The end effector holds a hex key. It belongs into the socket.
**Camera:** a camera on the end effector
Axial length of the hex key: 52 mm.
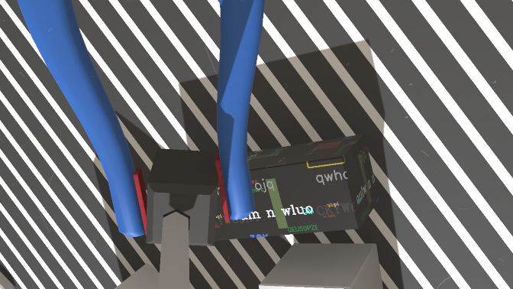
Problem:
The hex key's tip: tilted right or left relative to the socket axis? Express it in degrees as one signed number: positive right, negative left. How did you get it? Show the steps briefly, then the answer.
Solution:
Tip at [175, 223]
20 mm back along its center line: [174, 265]
If it were straight, that would be at [169, 263]
The difference has a component of 5.7 px right
At about 4.32 px/mm, that's 5.7 / 4.32 = 1.3 mm
Its tail end leans asin(1.3 / 20) = 4° that way, so its tip points left
Final answer: -4
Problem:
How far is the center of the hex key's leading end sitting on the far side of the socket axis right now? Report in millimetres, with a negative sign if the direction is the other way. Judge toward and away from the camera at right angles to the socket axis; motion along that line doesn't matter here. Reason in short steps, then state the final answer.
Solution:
Tip at [175, 223], socket at [176, 222]
Gap along the axis ≈ 3.1 mm
Pushed straight in, it lands at [176, 218]
Its miss has a component of 4.5 px towards the camera
Scale that way ≈ 3.32 px/mm
Offset = 4.5 / 3.32 = 1.4 mm
Final answer: -1.4
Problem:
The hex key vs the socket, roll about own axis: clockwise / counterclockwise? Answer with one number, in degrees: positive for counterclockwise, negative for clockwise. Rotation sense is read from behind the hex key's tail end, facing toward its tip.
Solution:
0
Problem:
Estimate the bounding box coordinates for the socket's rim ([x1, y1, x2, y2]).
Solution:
[162, 209, 189, 235]
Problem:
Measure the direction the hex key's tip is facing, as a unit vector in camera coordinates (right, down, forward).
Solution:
[-0.13, -0.37, 0.92]
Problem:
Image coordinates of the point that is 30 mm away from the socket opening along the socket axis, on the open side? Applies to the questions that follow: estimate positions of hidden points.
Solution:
[166, 285]
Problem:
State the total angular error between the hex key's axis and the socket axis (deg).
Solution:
4°
